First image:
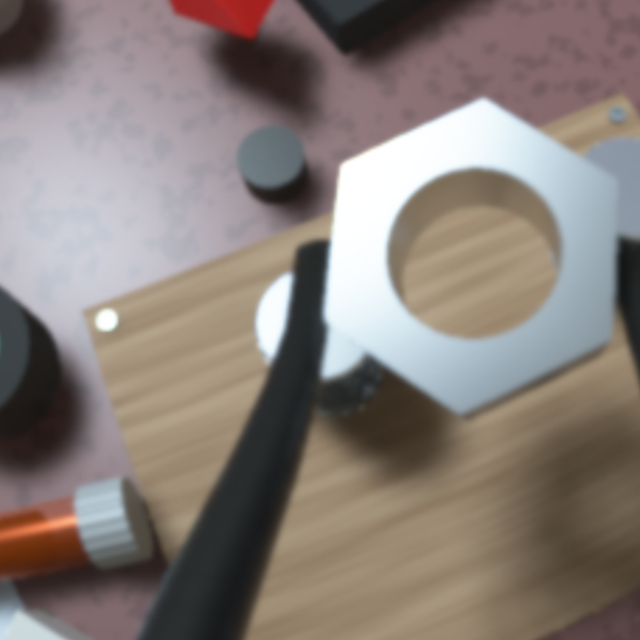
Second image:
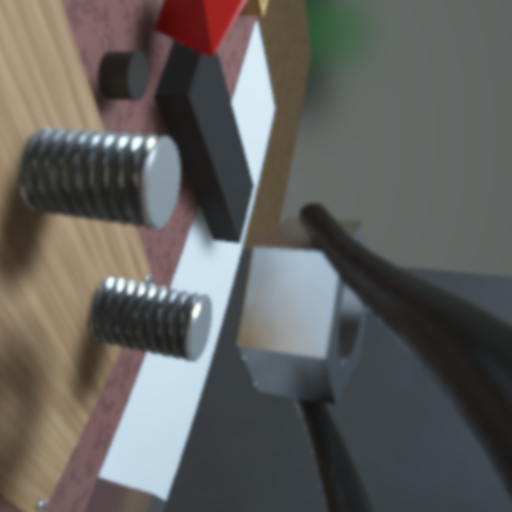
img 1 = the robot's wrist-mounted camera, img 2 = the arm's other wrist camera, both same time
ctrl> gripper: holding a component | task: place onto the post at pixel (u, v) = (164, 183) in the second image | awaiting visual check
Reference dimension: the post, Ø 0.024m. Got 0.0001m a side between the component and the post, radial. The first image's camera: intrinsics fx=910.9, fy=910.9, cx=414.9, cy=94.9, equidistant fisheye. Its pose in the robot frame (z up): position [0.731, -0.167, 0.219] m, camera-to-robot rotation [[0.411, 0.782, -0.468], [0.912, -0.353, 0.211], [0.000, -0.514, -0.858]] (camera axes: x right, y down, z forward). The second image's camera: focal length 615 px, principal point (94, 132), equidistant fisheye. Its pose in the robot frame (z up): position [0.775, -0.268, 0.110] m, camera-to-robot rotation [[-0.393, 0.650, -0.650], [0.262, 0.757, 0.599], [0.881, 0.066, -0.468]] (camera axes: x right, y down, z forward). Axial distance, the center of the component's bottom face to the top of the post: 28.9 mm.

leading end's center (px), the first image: (480, 280)
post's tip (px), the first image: (315, 321)
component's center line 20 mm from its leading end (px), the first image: (473, 251)
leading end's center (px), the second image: (272, 303)
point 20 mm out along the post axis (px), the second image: (242, 191)
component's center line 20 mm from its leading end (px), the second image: (350, 312)
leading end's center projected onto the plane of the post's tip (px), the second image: (165, 286)
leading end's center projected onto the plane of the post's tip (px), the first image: (469, 331)
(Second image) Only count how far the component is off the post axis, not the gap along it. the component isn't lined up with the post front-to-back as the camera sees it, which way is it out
back, away from the camera
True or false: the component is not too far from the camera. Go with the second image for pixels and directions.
False
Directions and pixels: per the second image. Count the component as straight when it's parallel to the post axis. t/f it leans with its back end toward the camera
true
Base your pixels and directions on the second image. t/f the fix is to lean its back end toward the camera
false
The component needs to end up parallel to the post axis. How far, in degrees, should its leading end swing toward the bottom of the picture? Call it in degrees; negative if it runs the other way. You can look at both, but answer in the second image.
-2
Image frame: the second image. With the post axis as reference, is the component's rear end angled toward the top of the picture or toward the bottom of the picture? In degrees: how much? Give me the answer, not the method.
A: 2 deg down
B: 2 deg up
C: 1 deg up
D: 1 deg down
B
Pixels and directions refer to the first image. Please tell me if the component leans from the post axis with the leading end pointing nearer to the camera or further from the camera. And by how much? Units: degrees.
further, 7 deg
